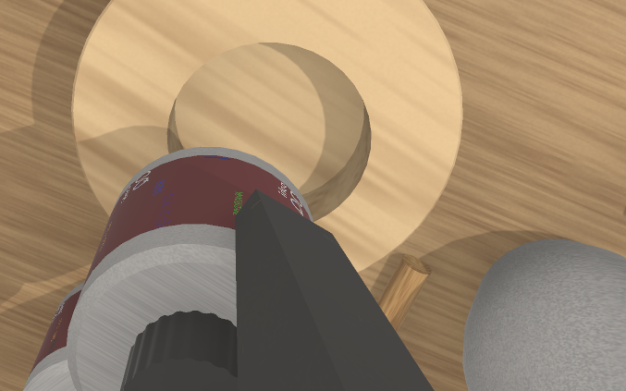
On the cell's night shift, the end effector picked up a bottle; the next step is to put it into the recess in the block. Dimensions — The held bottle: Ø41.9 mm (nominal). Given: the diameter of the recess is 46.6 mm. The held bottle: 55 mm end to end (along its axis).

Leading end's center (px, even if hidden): (212, 237)
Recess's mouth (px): (268, 140)
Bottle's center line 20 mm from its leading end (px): (205, 290)
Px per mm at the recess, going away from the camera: 4.1
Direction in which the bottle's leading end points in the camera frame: [0.07, -0.35, 0.94]
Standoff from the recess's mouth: 27 mm
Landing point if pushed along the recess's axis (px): (220, 181)
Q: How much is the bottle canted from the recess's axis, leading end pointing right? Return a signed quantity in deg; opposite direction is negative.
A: 0
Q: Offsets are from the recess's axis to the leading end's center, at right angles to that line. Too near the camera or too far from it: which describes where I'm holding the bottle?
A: Too far from it.
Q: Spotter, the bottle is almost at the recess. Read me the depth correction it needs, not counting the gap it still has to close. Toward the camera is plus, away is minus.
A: +11 mm
